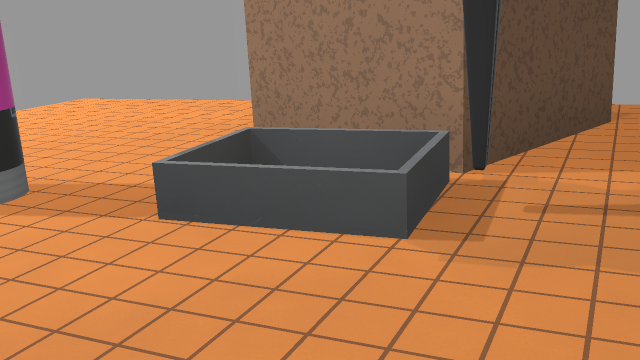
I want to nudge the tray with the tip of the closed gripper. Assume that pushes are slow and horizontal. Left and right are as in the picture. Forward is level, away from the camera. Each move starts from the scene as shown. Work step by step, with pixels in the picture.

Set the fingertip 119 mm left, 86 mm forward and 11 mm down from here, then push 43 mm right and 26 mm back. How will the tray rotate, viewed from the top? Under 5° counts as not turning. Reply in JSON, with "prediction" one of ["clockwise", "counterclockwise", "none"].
Center of mass: (312, 181)
Path: (216, 160) to (294, 168)
Looking along the push, its line passes 24 mm left of the center of mass.
Pushing on the left turns it clockwise.
Answer: {"prediction": "clockwise"}

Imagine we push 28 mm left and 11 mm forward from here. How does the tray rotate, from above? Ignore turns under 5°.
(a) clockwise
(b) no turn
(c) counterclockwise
Center of mass: (312, 181)
Path: (480, 167) to (405, 164)
Looking along the push, its line passes 1 mm right of the center of mass.
That leaves almost no lever to turn it.
Answer: b

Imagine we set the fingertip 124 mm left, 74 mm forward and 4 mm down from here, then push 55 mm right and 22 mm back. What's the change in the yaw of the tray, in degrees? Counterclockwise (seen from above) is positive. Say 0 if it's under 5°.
Center of mass: (312, 181)
Path: (200, 154) to (307, 158)
Looking along the push, its line passes 24 mm left of the center of mass.
Pushing on the left turns it clockwise.
Answer: -16

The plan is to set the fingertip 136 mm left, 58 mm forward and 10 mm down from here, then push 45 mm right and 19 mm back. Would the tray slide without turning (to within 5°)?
Center of mass: (312, 181)
Path: (172, 174) to (260, 179)
Looking along the push, its line passes 4 mm left of the center of mass.
That leaves almost no lever to turn it.
Answer: Yes.

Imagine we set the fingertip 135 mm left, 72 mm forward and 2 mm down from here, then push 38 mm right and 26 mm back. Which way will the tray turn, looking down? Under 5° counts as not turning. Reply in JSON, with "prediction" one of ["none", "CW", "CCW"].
Center of mass: (312, 181)
Path: (178, 151) to (247, 158)
The line of the push goes through the center of mass.
That leaves almost no lever to turn it.
Answer: {"prediction": "none"}
